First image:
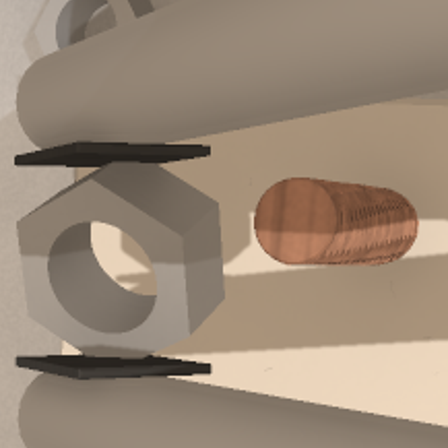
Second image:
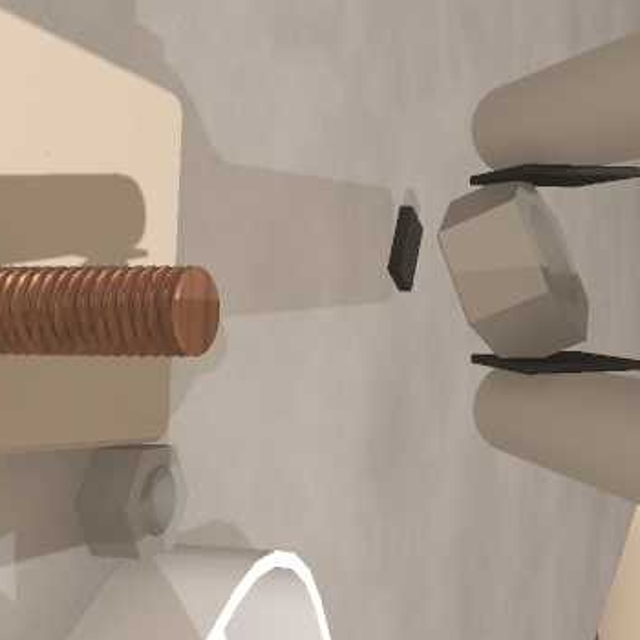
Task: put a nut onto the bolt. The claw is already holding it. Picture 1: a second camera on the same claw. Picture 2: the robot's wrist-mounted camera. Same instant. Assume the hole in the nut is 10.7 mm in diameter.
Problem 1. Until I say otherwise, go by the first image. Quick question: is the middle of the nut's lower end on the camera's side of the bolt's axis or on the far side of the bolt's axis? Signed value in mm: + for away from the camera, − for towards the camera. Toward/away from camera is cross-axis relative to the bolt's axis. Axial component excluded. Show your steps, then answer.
The first image: leading end at (141, 242), bolt at (293, 221)
The second image: leading end at (478, 285), bolt at (199, 311)
Let g be the gap along the axis, d the offset away from the first image's camera, and s the offset downward in the first image
s ≈ 2.7 mm
In the first image it looks 13.6 mm out along the axis: 0.37 g + 0.93 d - 0.02 s = 13.6
In the second image it looks 27.4 mm out along the axis: 0.88 g + 0.48 d + 0.01 s = 27.4
Solving: g = 29.5 mm, d = 2.9 mm
=> +2.9

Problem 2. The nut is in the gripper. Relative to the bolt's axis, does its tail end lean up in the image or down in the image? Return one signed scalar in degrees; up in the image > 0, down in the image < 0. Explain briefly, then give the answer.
Leading end at (141, 242)
10 mm back along its center line: (93, 285)
If it were straight, that would be at (86, 242)
The difference has a component of 43.0 px down in the image
At about 11.55 px/mm, that's 43.0 / 11.55 = 3.7 mm
Its tail end leans asin(3.7 / 10) = 22° that way, so its leading end points up in the image
=> -22
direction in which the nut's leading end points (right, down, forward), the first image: [0.50, -0.39, 0.77]
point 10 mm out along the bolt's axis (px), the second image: (286, 311)
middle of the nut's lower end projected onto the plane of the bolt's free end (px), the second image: (211, 286)
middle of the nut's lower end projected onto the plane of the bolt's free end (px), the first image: (269, 245)

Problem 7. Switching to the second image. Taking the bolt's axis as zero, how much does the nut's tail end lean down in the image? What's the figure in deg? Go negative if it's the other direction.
-22

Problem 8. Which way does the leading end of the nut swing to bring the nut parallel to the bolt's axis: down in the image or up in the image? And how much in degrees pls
up, 22°
